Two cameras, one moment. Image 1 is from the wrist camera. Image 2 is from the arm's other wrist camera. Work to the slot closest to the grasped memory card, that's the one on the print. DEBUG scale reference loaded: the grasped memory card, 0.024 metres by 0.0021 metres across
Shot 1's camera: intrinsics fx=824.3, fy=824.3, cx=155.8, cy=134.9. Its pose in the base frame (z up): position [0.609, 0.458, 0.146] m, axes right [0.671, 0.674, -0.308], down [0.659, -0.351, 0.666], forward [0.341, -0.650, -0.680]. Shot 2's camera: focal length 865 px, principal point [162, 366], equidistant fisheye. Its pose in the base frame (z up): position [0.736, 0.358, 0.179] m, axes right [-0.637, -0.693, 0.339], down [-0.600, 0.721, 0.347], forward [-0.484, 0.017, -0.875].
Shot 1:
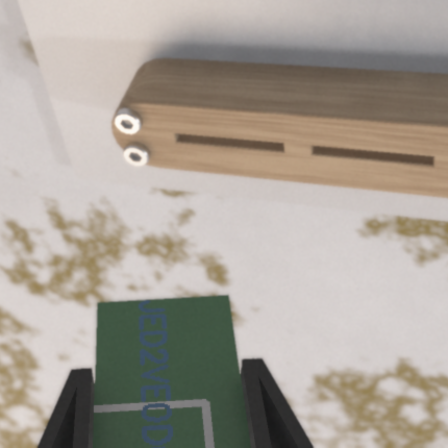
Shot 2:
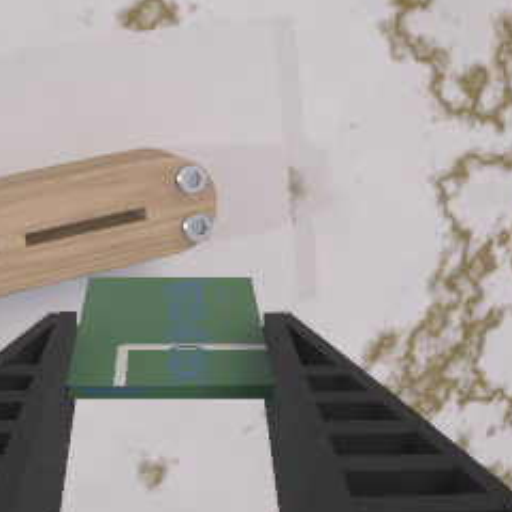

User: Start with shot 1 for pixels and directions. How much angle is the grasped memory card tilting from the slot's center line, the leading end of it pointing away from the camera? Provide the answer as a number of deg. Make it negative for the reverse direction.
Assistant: 12

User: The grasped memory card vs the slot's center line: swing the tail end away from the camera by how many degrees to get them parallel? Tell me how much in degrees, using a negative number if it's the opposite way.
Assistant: 12

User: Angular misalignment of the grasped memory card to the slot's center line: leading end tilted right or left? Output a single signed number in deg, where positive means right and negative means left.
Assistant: -18

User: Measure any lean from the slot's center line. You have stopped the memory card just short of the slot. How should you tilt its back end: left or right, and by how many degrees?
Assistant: Left, 18°

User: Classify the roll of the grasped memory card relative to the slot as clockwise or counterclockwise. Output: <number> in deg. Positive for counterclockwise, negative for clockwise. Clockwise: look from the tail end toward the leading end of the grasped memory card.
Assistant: -7

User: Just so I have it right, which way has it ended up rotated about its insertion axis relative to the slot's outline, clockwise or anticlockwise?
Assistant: Clockwise

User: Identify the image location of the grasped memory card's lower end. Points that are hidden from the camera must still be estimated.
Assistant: [163, 301]

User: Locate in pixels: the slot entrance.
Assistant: [228, 142]

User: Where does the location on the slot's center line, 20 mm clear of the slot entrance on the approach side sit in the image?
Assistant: [203, 209]

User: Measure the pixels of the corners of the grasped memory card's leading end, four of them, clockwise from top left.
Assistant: [96, 301], [229, 293], [228, 301], [97, 309]

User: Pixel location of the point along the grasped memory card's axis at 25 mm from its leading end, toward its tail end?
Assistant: [170, 421]

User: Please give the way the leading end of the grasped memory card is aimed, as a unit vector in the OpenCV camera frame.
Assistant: [-0.04, -0.60, 0.80]

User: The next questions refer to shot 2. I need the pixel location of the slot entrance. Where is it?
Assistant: [87, 227]

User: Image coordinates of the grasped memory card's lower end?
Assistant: [170, 283]

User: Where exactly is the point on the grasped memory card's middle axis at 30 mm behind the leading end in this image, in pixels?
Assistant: [170, 383]

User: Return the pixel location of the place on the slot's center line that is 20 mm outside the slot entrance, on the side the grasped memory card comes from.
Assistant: [117, 250]

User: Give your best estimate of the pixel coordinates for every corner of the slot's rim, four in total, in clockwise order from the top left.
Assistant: [24, 234], [145, 207], [147, 220], [27, 247]

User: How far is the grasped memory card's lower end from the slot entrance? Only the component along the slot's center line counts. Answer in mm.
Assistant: 43 mm

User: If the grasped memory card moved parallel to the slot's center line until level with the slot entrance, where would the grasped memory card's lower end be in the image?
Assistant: [92, 225]

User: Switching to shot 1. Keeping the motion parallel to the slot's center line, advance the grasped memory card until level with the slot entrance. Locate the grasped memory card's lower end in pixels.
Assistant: [223, 142]

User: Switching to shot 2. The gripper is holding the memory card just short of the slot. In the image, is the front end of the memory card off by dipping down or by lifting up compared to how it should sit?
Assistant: up

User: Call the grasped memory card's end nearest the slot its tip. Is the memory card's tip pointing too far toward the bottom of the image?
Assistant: No

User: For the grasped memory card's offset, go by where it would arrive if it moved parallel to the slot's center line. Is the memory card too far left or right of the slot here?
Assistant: right

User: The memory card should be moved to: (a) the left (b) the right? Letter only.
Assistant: a
